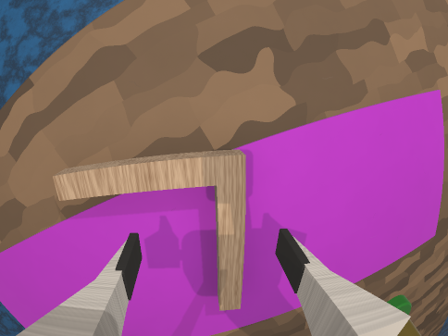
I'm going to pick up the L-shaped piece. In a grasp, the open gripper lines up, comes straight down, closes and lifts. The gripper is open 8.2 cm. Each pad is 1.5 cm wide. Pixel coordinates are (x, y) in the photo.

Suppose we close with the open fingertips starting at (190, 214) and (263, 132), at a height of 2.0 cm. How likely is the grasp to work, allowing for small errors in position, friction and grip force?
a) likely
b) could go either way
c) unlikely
b
